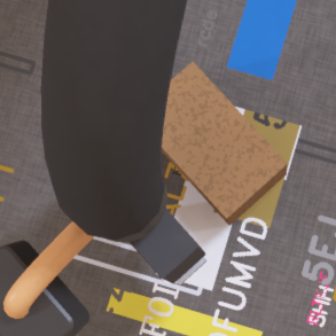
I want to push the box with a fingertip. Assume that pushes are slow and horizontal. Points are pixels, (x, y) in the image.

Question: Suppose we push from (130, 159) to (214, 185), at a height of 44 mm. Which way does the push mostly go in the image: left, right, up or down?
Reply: right

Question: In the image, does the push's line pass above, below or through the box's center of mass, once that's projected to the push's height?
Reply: Below it

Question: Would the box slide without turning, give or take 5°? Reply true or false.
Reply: false
